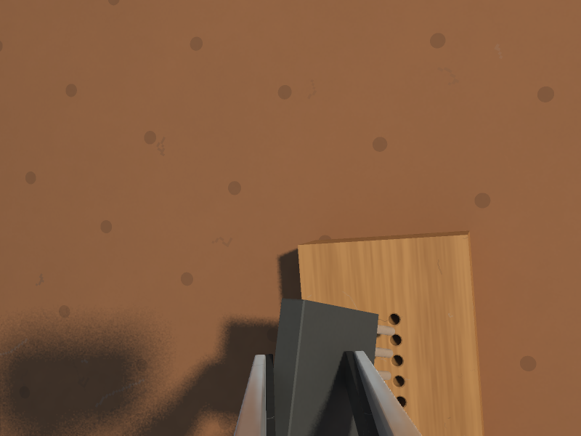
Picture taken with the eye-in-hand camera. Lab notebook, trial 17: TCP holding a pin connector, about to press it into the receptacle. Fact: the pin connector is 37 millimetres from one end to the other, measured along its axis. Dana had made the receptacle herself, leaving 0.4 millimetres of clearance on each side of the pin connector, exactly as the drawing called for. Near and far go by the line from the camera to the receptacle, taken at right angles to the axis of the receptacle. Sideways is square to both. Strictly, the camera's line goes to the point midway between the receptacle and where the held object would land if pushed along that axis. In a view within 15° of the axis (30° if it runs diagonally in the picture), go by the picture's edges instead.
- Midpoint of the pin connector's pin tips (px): (387, 375)
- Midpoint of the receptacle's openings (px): (396, 361)
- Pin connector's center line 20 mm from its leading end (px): (335, 371)
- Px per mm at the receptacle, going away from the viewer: 4.0
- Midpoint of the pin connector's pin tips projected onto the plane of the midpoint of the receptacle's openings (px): (392, 365)
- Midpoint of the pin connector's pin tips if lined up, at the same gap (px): (391, 370)
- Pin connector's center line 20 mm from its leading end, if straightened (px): (373, 401)
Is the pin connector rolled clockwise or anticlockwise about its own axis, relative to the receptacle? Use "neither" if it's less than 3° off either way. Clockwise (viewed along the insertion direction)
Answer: Clockwise
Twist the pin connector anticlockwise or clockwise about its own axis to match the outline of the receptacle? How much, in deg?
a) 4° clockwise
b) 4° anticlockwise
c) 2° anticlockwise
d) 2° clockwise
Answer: b
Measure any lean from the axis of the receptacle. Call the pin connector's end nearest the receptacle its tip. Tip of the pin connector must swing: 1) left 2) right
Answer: 1
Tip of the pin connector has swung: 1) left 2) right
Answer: 2
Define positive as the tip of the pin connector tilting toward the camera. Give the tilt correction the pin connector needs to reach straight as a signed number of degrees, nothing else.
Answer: 2
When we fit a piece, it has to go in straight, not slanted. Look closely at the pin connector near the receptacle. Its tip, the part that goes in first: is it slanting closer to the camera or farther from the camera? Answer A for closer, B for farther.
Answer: B
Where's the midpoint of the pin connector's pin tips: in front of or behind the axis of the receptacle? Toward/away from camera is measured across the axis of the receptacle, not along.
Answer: Behind
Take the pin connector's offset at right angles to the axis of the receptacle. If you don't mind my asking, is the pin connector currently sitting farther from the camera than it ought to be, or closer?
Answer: farther
